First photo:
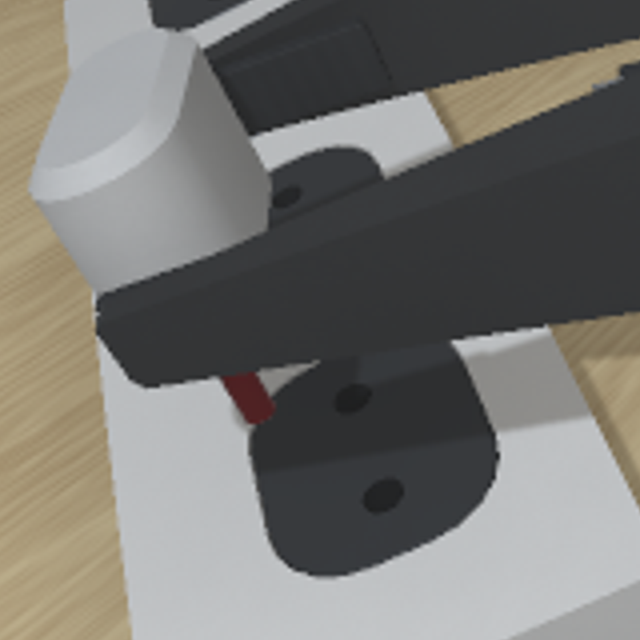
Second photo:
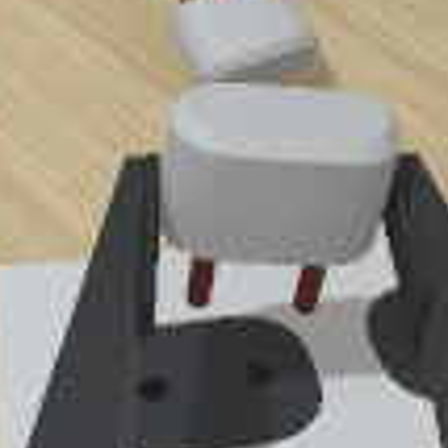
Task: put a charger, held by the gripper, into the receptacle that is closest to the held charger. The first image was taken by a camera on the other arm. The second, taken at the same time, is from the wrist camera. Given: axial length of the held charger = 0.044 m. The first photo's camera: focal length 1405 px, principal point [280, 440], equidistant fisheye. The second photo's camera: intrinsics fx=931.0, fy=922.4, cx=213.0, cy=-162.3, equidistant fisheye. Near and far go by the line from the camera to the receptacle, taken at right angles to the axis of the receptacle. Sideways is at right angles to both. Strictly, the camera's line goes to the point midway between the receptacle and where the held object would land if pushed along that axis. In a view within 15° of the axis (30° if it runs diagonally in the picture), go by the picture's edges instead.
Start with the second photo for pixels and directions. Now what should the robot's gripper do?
Swing the charger's rear end 6° left, pivoting on its leading end. Twist it 12° counterclockwise, as seen from its rear end. Move the charger 7.3 mm left and 9.8 mm to the near side. Then slide it straight in.
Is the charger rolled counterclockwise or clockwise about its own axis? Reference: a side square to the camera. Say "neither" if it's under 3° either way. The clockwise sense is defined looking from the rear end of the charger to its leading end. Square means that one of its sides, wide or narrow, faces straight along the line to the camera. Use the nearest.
Counterclockwise
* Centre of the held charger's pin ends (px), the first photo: [266, 367]
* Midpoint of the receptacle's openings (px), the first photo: [367, 445]
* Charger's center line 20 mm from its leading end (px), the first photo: [197, 250]
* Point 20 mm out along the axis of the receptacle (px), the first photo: [305, 341]
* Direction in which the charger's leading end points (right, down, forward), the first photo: [0.42, 0.70, 0.58]
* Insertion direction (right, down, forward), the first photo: [0.41, 0.63, 0.66]
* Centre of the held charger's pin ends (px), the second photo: [251, 305]
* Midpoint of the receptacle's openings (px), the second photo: [206, 382]
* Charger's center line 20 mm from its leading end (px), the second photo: [267, 225]
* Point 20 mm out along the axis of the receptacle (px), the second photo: [207, 311]
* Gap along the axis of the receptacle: 11.1 mm
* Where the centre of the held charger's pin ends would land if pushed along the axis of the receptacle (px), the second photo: [248, 343]
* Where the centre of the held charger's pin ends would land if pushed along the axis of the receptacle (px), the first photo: [300, 422]
